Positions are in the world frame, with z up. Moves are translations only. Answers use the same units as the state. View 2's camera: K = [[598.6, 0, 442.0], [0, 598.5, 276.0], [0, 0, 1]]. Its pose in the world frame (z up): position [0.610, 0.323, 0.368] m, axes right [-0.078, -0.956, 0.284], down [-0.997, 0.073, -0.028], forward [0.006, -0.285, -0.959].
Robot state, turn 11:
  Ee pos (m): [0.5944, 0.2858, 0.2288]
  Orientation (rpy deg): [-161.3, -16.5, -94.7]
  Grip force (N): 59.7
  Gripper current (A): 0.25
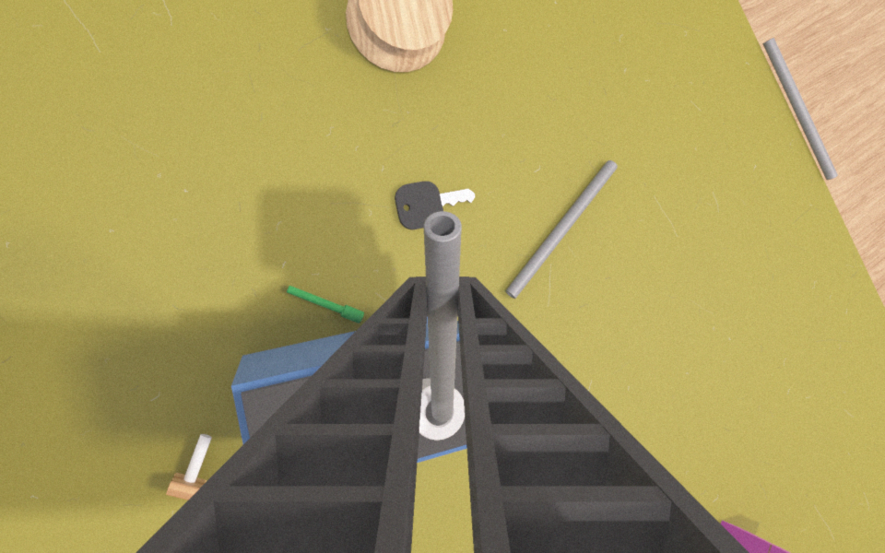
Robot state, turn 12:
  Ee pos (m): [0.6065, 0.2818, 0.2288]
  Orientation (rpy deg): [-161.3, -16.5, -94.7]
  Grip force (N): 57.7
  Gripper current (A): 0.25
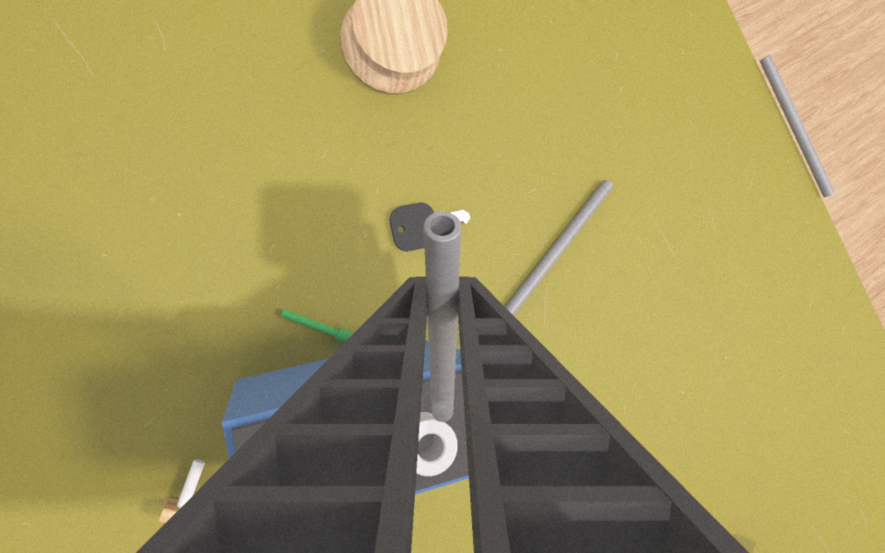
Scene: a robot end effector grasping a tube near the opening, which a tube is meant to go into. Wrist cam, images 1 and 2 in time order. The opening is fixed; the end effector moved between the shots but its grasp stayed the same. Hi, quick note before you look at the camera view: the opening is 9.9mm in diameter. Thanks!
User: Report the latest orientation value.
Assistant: [-161.3, -16.5, -94.7]
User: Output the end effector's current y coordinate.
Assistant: 0.2818
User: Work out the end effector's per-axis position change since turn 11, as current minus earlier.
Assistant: [0.0121, -0.0040, 0.0000]
